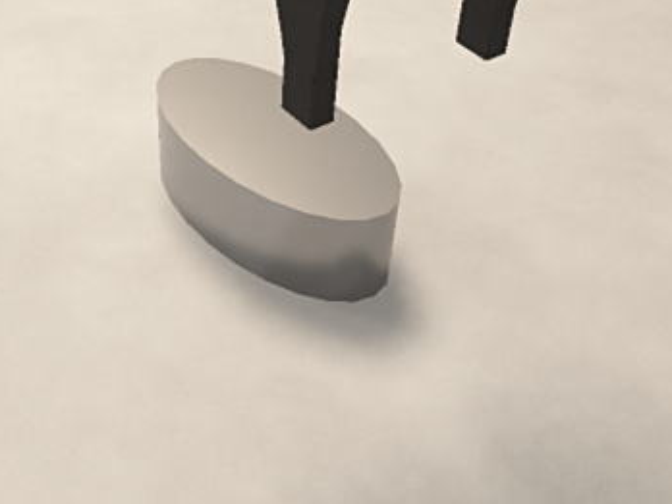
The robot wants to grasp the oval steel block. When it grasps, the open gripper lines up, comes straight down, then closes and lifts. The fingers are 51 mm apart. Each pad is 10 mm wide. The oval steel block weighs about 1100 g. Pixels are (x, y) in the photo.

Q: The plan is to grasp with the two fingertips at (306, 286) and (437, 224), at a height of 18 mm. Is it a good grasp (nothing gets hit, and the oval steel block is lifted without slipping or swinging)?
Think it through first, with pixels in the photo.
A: Way in: clear.
The fingers overlap it by 16 mm from their tips.
They meet a corner or a slope.
That's too steep for friction to hold.
Answer: No.
